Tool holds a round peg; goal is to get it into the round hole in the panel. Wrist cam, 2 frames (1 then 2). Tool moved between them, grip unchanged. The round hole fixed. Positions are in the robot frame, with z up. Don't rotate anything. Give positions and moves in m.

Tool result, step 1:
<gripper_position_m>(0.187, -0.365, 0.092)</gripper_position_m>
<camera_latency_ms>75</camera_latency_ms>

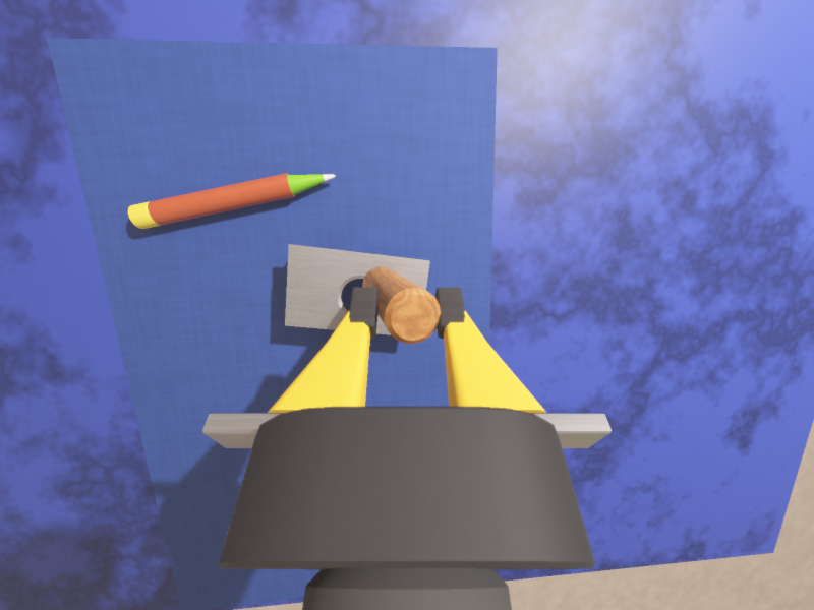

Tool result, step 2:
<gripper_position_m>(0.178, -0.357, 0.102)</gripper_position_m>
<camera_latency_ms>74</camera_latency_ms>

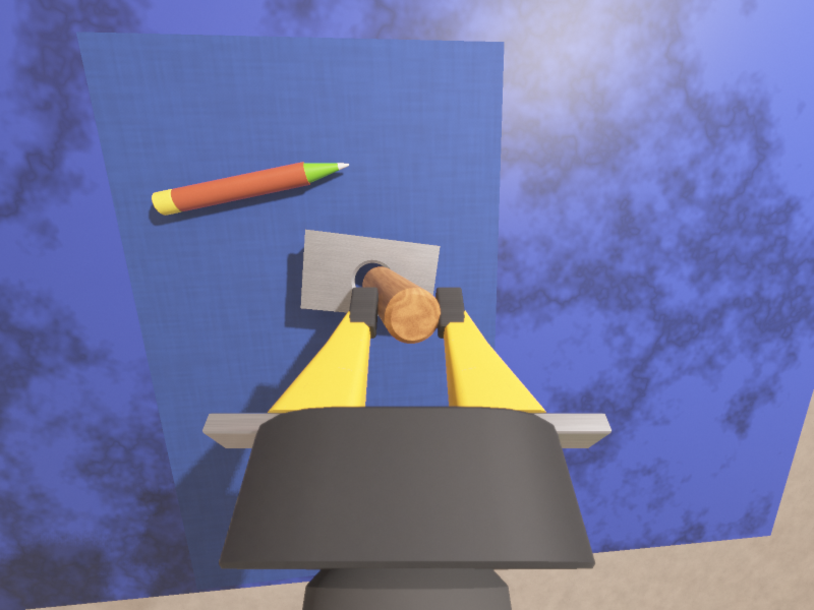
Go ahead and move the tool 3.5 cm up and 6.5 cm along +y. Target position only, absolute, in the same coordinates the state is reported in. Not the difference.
(0.178, -0.292, 0.137)

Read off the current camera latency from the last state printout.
74 ms
